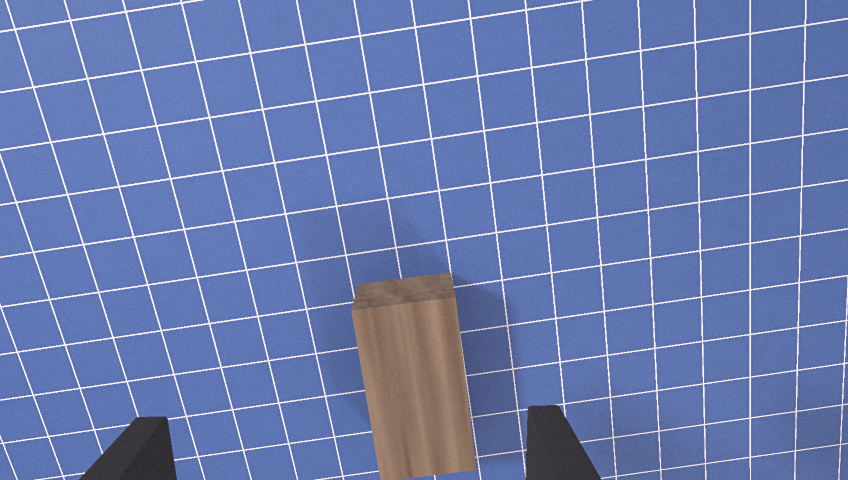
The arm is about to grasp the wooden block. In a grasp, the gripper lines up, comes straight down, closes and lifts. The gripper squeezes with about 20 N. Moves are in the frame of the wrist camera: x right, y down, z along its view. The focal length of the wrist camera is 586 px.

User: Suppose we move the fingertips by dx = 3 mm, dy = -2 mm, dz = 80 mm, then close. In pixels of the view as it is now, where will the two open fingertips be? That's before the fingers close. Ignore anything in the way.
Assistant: [308, 358] and [487, 353]

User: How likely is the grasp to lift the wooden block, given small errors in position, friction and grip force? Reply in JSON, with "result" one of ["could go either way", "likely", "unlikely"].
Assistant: {"result": "could go either way"}
